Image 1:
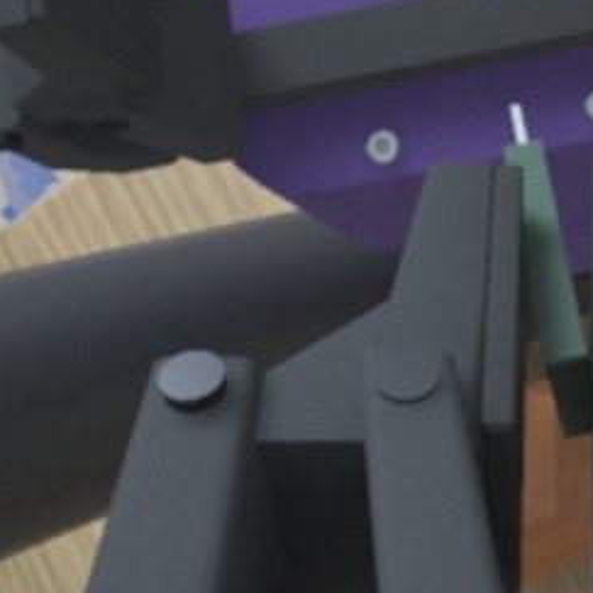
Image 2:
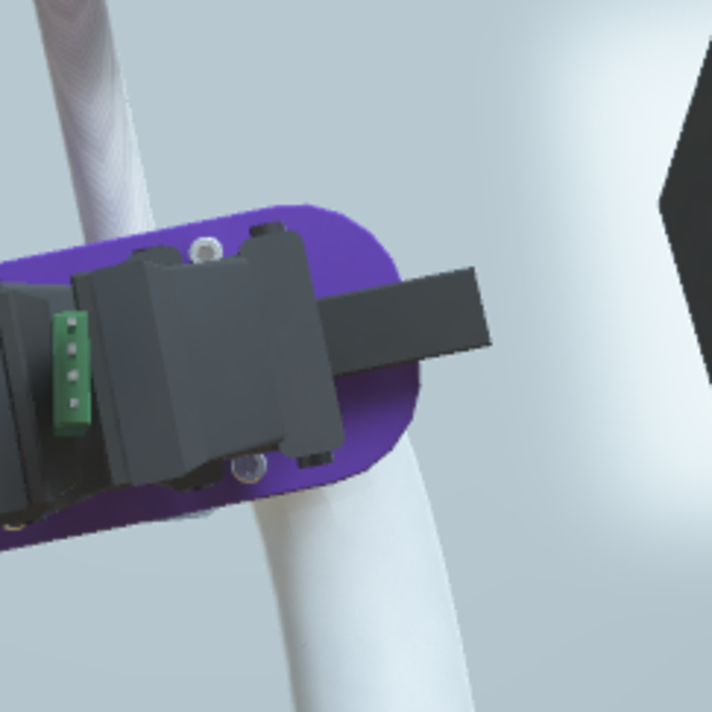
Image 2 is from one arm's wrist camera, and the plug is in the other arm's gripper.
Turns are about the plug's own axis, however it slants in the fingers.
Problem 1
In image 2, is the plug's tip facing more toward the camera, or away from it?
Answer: Toward
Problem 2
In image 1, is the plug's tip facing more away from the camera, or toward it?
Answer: Away
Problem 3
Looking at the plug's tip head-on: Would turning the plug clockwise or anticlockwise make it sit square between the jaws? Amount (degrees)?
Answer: 9° anticlockwise
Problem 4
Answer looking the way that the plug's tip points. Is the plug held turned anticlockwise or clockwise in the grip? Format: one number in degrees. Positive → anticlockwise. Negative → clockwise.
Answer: 9
